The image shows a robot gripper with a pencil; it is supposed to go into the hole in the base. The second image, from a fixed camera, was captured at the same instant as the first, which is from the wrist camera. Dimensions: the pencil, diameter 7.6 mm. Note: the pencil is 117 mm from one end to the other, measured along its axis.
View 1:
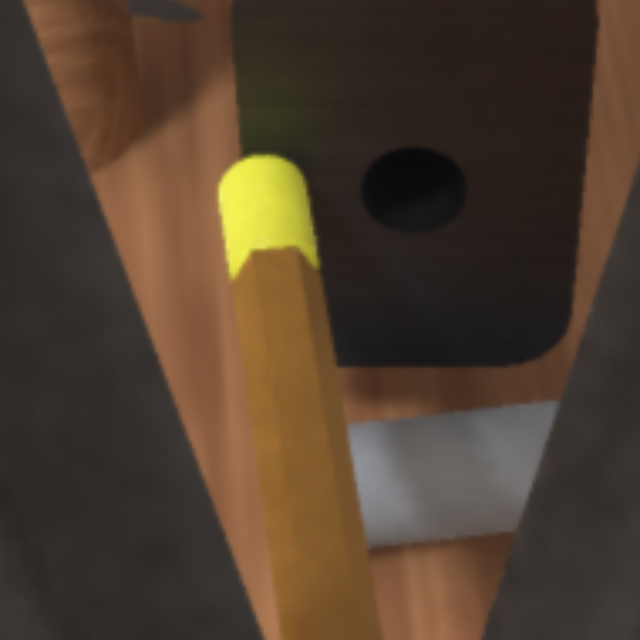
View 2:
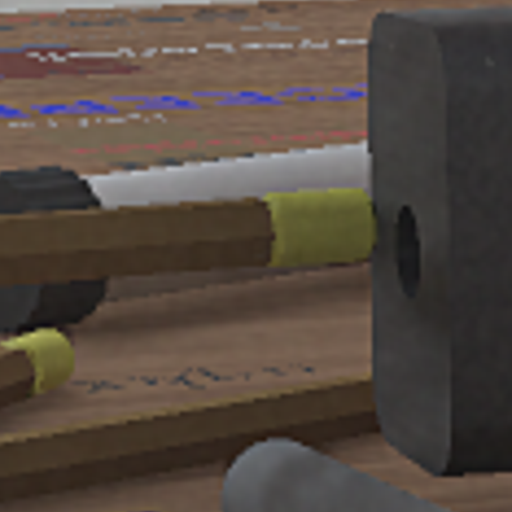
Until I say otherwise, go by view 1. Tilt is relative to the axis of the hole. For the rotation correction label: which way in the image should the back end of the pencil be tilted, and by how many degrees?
Left, 8°
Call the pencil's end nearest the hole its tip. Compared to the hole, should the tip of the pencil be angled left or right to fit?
Right.
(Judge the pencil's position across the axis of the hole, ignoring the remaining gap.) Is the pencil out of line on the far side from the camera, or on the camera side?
On the camera side, 1 mm.
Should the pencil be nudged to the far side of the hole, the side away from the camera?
Yes
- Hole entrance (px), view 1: [413, 191]
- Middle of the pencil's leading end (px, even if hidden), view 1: [261, 183]
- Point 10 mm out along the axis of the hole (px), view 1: [414, 271]
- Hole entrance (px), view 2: [408, 252]
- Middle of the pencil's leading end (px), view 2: [368, 223]
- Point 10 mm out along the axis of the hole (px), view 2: [310, 257]
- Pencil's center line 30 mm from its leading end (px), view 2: [90, 243]
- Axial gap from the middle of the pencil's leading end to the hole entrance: 1 mm
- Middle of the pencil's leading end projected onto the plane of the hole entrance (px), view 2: [373, 223]
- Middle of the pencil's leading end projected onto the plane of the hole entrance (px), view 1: [261, 179]
